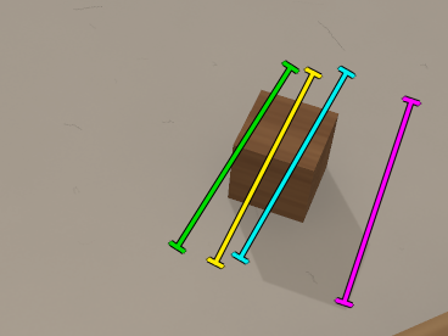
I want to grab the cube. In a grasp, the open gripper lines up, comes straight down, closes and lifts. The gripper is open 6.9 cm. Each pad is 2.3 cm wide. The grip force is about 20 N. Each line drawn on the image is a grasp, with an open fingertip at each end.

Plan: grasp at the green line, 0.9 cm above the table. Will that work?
Yes
